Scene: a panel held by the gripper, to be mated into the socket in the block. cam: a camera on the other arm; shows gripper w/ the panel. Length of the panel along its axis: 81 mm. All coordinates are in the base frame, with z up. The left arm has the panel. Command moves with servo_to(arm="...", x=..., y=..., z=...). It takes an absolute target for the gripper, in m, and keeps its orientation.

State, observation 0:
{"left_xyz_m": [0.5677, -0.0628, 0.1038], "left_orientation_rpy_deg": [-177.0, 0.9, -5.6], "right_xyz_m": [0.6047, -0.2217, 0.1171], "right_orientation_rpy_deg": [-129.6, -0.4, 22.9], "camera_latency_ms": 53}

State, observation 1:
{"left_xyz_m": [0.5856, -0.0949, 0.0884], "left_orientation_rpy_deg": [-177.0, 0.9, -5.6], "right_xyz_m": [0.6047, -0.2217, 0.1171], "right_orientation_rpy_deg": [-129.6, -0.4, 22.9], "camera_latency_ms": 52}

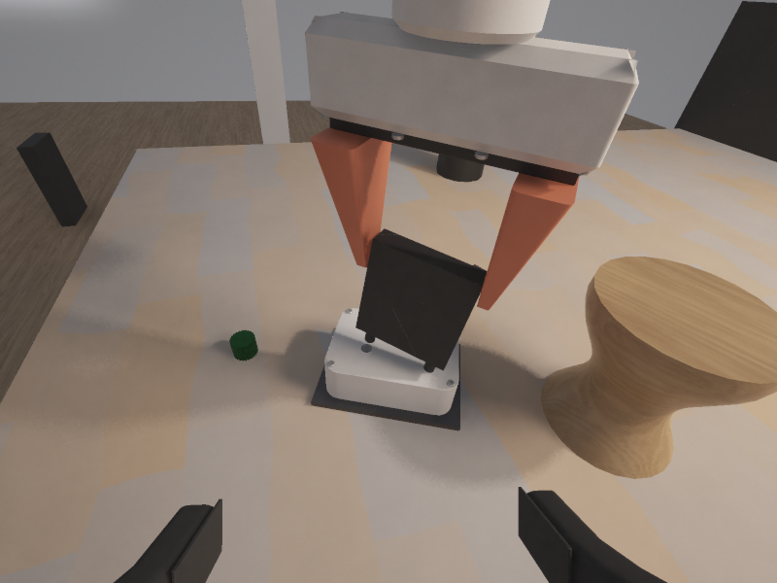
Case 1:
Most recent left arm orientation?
[-177.0, 0.9, -5.6]
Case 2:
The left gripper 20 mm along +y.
servo_to(arm="left", x=0.5856, y=-0.0749, z=0.0884)
